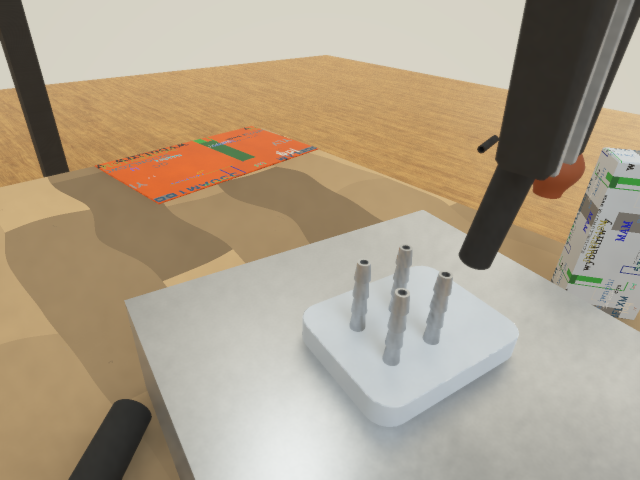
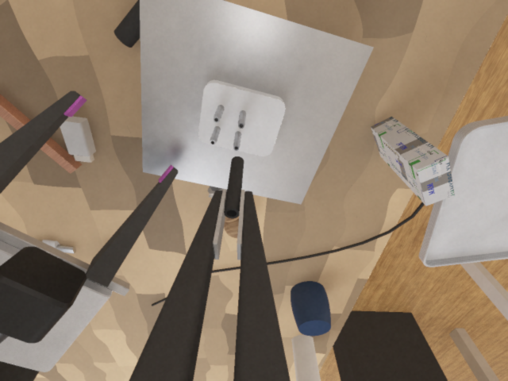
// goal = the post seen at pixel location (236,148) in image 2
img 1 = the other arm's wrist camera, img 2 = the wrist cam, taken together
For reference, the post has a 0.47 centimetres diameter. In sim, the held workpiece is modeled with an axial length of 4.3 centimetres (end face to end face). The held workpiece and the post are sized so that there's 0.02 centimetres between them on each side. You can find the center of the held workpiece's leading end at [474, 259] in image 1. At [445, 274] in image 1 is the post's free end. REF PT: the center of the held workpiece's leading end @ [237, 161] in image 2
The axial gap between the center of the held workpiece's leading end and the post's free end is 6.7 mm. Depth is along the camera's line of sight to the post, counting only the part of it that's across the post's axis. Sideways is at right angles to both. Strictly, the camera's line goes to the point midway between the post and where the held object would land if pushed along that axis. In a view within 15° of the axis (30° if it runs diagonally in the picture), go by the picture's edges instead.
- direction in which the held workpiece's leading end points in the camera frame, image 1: [-0.14, 0.78, 0.61]
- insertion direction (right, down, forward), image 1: [-0.04, 0.86, 0.52]
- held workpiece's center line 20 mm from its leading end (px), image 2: [235, 182]
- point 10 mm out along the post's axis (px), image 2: [235, 155]
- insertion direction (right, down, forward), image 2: [0.00, -0.58, 0.82]
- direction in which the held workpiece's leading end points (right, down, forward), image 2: [0.02, -0.70, 0.72]
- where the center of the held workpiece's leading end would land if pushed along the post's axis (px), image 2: [238, 156]
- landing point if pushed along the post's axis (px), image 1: [468, 282]
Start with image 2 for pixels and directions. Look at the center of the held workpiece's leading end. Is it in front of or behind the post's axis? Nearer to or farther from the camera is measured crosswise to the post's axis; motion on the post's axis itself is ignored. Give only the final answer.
behind
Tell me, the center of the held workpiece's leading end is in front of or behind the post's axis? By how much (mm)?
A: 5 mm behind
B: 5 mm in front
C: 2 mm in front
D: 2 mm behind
A
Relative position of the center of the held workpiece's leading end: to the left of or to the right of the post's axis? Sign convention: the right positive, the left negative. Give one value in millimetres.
2
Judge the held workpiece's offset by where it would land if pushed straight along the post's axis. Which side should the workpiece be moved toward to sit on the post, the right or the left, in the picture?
left
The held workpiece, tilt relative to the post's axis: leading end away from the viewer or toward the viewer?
toward
